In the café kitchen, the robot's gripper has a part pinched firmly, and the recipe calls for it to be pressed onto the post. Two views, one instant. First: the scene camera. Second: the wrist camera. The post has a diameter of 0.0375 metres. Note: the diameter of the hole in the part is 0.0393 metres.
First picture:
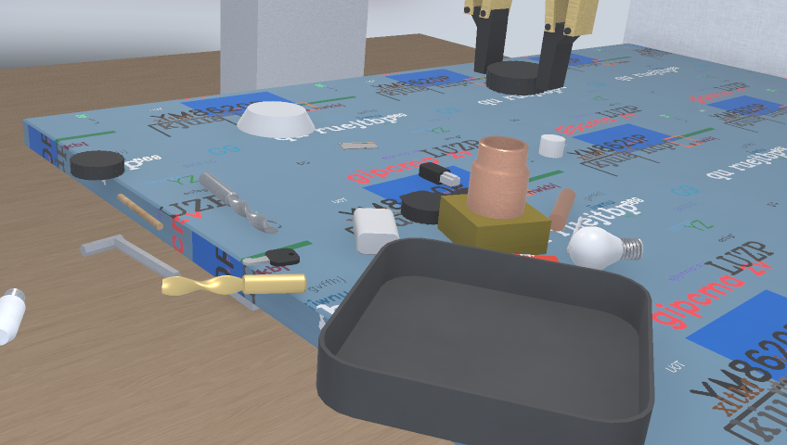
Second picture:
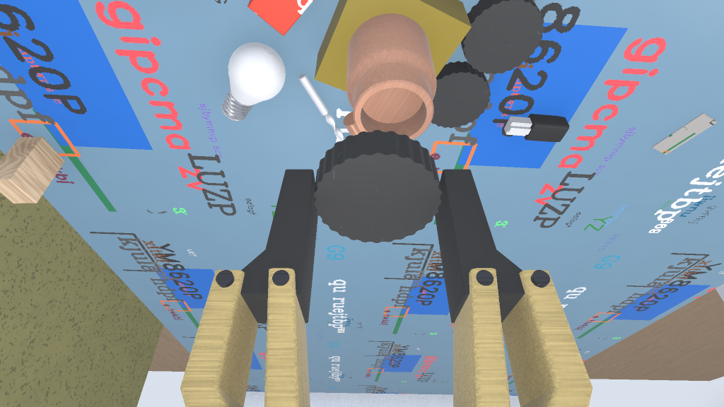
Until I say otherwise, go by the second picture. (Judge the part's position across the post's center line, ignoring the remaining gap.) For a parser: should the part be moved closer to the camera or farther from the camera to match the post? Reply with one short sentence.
It should be moved farther from the camera.

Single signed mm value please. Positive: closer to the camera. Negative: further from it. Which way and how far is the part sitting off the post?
8

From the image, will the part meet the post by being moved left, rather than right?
No

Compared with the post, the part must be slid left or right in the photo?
Right

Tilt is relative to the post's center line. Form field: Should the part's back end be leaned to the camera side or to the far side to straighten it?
The back end should be leaned 6° to the far side.

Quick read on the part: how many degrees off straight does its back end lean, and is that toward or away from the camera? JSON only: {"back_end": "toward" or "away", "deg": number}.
{"back_end": "toward", "deg": 6}

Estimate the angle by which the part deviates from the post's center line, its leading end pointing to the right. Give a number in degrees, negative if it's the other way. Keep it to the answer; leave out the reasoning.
-1
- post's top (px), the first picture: (504,143)
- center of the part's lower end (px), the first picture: (516,85)
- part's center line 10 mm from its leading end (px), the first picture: (518,72)
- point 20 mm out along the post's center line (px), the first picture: (507,117)
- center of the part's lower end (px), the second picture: (376,180)
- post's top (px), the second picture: (393,116)
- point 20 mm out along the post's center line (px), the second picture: (395,145)
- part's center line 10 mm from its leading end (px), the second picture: (377,199)
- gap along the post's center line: 47 mm
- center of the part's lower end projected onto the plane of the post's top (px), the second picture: (374,102)
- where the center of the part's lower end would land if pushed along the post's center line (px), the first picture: (508,148)

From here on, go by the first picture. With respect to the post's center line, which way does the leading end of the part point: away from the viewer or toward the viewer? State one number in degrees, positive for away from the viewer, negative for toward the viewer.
5
